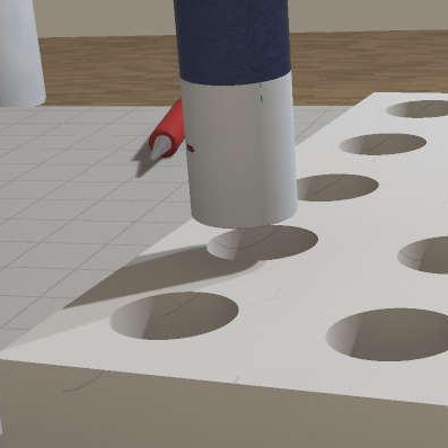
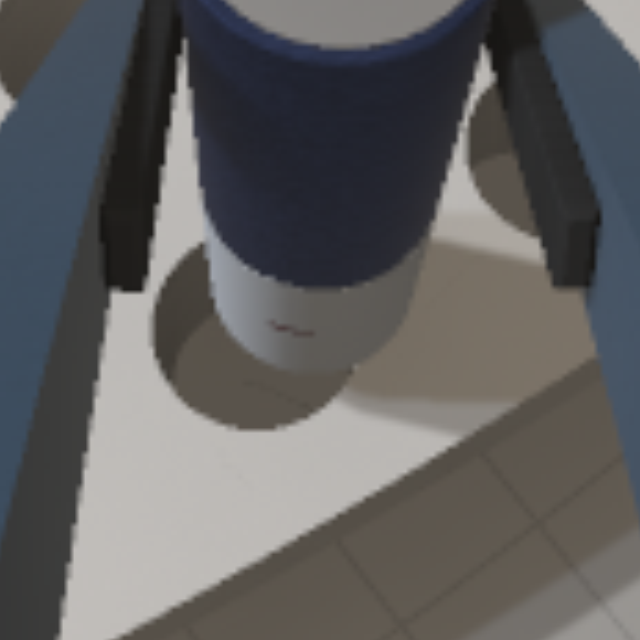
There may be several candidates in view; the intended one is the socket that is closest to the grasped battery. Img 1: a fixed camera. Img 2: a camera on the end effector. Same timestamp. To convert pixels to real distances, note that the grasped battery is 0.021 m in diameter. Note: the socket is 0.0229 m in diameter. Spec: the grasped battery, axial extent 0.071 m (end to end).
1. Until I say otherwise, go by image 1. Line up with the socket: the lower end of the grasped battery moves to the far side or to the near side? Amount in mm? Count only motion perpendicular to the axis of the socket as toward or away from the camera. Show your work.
Image 1: tip at (244, 211), socket at (262, 242)
Image 2: tip at (312, 277), socket at (257, 327)
Let g be the gap along the axis, d the offset away from image 1's camera, and s the offset to the right in image 1
s ≈ -3.0 mm
In image 1 it looks 6.3 mm out along the axis: 0.95 g + 0.31 d = 6.3
In image 2 it looks 4.7 mm out along the axis: 0.25 g - 0.75 d + 0.62 s = 4.7
Solving: g = 8.6 mm, d = -5.9 mm
=> 5.9 mm to the far side
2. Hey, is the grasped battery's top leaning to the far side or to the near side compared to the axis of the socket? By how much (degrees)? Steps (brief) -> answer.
If it were straight, the grasped battery would be seen about 73° from end-on
It's seen about 71° from end-on
Its top leans 73 - 71 = 2° to the near side, so its tip points to the far side
=> 2° to the near side
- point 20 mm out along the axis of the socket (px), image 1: (254, 146)
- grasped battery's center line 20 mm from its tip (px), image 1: (238, 112)
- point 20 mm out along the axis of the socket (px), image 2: (253, 275)
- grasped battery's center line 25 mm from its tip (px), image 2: (320, 187)
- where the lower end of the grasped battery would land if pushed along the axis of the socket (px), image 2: (311, 299)
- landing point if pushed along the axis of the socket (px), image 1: (248, 252)
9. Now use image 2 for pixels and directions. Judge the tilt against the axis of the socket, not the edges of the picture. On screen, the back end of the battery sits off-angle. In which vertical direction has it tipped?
Up
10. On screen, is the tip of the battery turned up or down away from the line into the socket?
down
